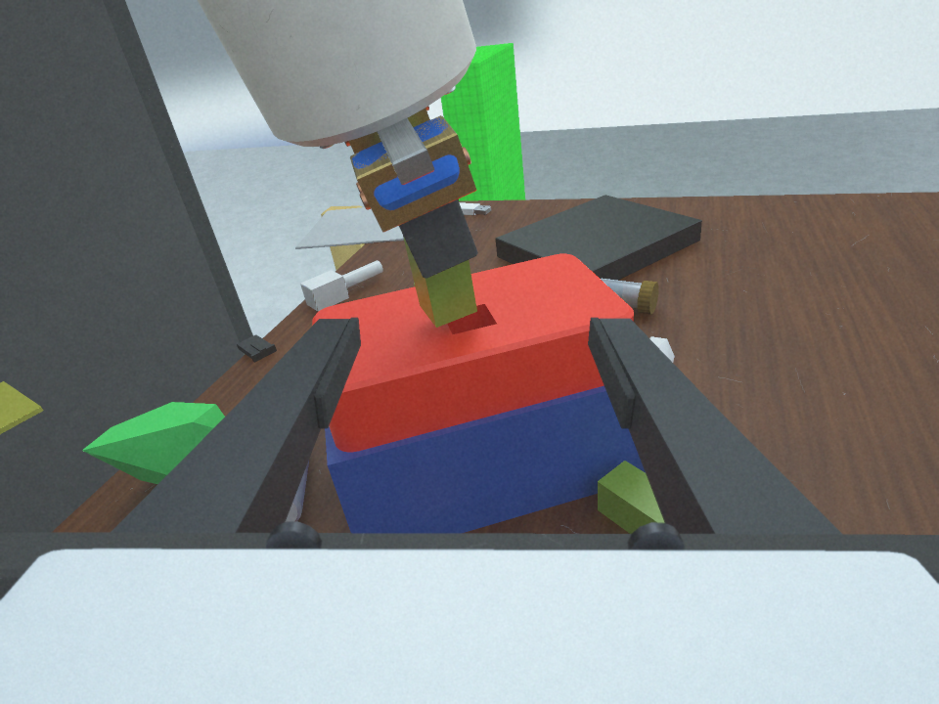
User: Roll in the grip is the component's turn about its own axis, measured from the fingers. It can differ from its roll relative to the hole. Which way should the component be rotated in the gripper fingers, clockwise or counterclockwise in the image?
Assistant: Clockwise
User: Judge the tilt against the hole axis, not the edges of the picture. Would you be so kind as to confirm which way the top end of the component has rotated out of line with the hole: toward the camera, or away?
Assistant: Toward
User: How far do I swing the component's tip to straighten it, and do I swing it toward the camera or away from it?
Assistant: 6.5°, toward the camera
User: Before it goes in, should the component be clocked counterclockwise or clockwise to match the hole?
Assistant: clockwise
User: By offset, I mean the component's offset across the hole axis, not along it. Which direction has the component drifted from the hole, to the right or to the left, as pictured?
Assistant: It has drifted to the left.
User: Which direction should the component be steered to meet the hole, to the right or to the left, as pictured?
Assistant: It should be steered to the right.
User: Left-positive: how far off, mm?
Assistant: 7 mm
